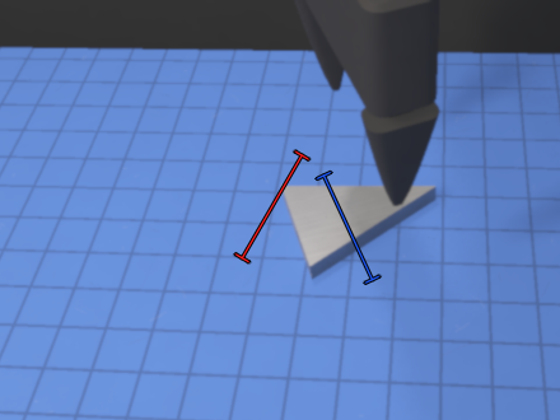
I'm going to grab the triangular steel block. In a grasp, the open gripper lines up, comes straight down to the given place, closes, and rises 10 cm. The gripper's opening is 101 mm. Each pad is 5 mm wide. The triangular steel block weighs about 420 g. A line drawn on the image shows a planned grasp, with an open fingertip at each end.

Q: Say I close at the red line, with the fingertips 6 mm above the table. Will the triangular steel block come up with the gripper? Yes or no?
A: No
